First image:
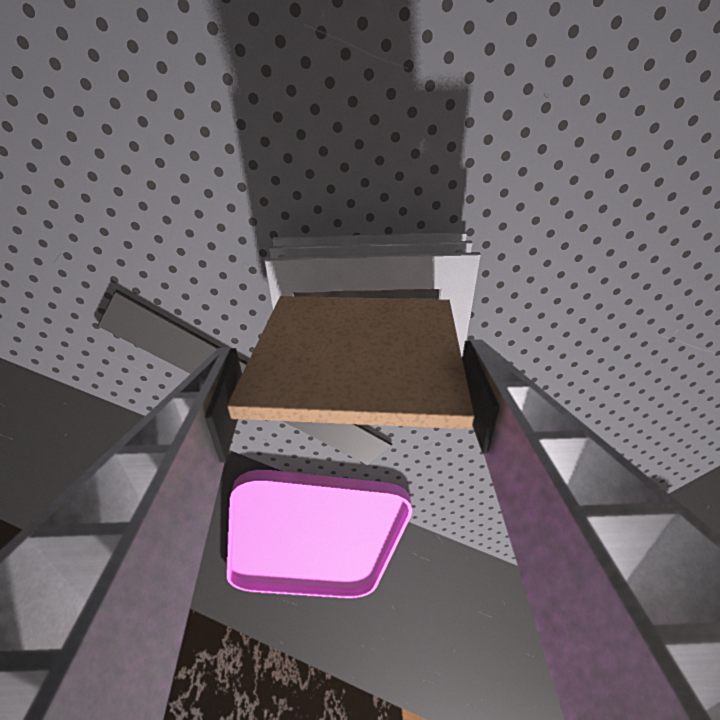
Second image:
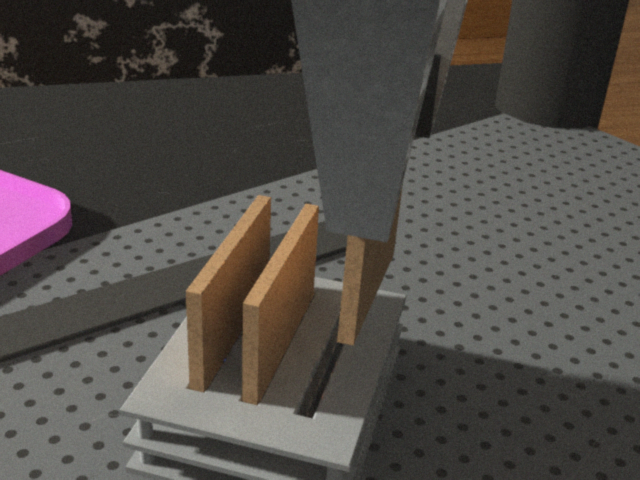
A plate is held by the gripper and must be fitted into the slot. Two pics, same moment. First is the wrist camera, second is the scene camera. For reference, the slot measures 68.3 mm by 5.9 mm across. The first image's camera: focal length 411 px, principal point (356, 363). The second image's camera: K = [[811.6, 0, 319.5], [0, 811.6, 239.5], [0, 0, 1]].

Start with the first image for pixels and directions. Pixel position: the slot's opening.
(366, 297)
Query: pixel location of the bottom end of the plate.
(363, 303)
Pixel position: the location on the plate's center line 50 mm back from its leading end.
(352, 383)
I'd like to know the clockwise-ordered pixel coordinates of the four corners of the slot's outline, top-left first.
(292, 293), (440, 289), (438, 300), (294, 304)
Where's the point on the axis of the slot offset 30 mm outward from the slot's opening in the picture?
(370, 331)
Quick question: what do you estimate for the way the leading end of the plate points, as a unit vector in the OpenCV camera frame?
[0.08, -0.60, 0.79]
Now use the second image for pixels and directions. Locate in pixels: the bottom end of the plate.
(368, 294)
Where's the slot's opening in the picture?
(331, 351)
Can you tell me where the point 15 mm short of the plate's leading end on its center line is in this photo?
(372, 254)
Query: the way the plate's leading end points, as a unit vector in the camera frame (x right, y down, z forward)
[-0.08, 0.90, 0.42]
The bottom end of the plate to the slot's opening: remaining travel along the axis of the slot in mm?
26.0 mm
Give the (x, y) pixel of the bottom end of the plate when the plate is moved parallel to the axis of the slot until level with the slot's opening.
(362, 354)
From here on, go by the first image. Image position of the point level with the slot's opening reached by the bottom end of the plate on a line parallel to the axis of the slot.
(361, 275)
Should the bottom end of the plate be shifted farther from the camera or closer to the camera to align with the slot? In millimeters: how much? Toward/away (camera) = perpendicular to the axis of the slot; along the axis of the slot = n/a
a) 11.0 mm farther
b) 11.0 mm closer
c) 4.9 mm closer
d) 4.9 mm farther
a
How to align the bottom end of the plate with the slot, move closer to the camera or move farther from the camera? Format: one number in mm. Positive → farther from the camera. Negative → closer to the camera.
11.0
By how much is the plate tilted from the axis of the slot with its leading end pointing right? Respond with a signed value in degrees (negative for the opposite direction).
6
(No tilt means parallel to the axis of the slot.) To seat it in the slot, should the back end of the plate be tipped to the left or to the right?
right
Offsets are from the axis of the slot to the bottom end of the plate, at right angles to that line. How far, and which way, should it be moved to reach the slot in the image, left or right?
1.6 mm right
